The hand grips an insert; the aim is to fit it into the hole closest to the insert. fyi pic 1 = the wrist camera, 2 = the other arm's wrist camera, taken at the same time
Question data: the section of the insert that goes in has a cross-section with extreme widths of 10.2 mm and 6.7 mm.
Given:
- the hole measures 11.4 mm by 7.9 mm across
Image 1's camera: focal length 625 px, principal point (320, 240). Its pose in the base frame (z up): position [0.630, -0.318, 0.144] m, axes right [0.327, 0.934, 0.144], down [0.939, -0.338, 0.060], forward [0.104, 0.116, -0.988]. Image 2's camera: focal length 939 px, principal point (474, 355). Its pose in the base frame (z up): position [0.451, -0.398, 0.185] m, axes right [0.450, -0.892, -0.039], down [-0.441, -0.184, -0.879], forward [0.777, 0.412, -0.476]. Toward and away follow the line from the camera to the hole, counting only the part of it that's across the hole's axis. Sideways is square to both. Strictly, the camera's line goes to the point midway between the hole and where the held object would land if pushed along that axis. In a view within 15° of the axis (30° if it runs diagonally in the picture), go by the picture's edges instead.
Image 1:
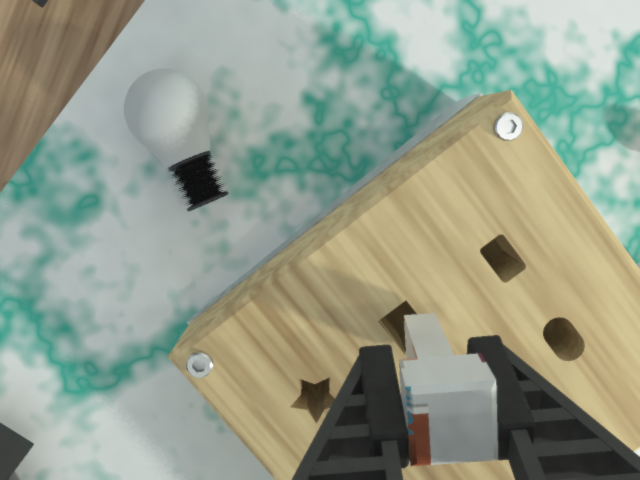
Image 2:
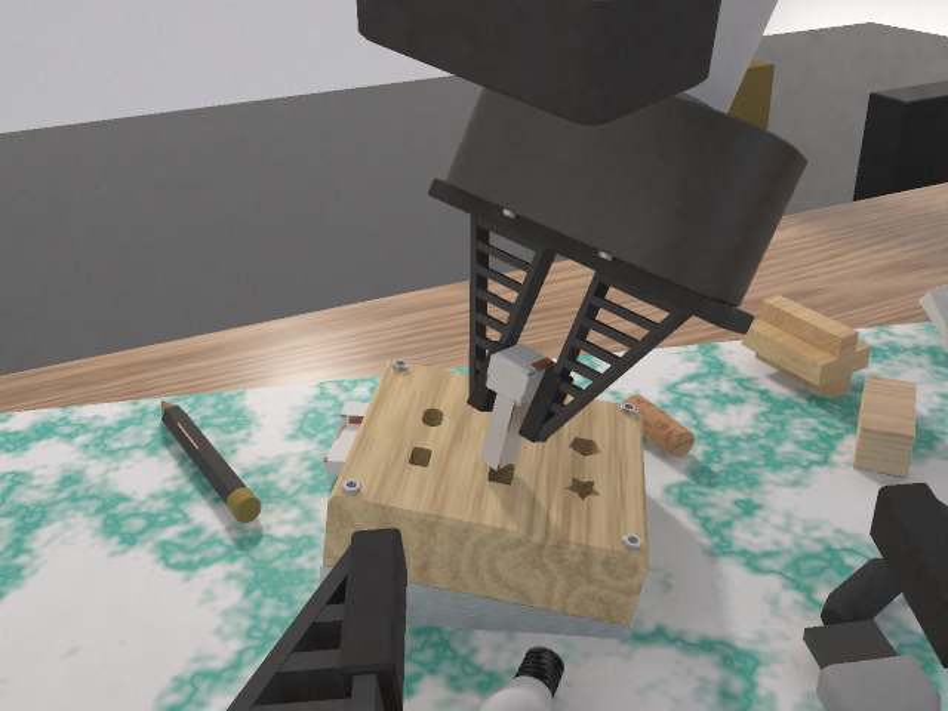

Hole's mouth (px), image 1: (407, 329)
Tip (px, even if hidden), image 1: (420, 335)
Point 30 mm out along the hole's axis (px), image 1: (431, 383)
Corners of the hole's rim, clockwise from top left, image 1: (377, 321), (406, 300), (436, 338), (408, 359)
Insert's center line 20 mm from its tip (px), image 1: (434, 375)
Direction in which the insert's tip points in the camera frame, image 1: [0.02, -0.23, 0.97]
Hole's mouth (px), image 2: (501, 472)
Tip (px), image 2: (498, 461)
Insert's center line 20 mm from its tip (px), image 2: (511, 408)
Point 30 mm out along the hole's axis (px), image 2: (517, 393)
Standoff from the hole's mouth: 3 mm
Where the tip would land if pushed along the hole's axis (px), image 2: (496, 468)
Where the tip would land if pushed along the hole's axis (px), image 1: (418, 331)
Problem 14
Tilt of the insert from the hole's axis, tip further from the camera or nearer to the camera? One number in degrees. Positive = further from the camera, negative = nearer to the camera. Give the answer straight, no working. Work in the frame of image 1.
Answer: -3
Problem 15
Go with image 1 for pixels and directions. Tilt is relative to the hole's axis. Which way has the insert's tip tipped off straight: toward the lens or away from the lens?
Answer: Toward the lens, by 3°.
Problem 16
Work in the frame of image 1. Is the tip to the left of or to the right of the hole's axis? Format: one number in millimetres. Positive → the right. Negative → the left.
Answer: 2
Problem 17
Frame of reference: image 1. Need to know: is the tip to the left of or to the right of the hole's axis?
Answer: Right
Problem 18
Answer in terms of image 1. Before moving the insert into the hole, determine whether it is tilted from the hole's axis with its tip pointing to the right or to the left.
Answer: Right
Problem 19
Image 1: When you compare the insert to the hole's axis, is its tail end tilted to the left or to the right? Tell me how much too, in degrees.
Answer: 2 degrees left
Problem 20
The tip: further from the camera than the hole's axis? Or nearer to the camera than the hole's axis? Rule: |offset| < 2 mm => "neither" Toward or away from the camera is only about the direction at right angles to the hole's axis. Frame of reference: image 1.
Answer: neither
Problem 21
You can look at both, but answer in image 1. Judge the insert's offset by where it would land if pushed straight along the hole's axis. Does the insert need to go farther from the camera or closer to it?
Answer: Closer to the camera, by 1 mm.
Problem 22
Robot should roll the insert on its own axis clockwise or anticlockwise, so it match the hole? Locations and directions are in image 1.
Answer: anticlockwise
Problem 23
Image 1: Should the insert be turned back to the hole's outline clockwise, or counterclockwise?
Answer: counterclockwise
